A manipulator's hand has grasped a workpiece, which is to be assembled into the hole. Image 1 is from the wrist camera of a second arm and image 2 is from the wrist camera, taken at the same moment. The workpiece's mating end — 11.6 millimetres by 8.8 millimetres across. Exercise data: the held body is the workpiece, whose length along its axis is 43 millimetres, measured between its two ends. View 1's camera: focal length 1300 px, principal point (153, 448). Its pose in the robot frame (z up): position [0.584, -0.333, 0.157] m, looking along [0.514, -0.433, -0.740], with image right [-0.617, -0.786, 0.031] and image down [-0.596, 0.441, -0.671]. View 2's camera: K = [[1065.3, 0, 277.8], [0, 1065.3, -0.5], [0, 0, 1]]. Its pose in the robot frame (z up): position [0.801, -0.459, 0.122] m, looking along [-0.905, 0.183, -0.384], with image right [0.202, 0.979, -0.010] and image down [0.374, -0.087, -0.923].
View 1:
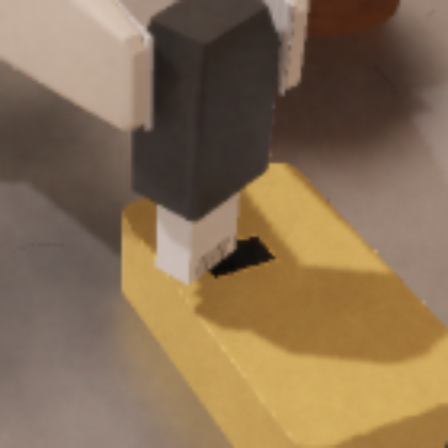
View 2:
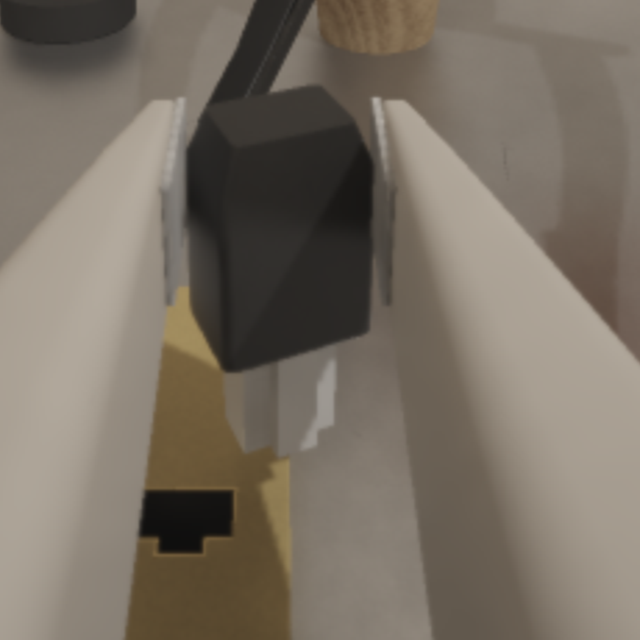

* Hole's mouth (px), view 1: (236, 256)
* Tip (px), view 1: (195, 259)
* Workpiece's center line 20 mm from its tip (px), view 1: (201, 153)
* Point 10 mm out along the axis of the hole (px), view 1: (240, 208)
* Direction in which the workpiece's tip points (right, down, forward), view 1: [-0.02, 0.67, 0.74]
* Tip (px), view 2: (279, 421)
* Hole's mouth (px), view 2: (183, 513)
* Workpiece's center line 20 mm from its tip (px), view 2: (279, 287)
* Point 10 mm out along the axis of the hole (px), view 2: (179, 449)
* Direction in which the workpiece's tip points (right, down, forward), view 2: [0.00, 0.92, 0.39]
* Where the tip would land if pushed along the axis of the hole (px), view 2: (279, 471)
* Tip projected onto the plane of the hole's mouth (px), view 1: (192, 298)
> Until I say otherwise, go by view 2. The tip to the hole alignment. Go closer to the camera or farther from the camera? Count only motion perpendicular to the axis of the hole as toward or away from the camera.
Closer
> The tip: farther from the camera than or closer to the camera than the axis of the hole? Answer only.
Farther
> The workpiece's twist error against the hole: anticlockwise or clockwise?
The twist error is anticlockwise.
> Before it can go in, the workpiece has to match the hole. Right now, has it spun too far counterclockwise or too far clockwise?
counterclockwise
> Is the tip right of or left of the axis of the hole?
Right
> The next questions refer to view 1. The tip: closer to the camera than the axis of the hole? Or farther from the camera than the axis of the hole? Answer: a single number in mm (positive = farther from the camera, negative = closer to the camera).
-11.3
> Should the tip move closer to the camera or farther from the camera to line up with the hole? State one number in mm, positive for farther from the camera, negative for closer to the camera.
11.3
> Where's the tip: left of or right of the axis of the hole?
Left
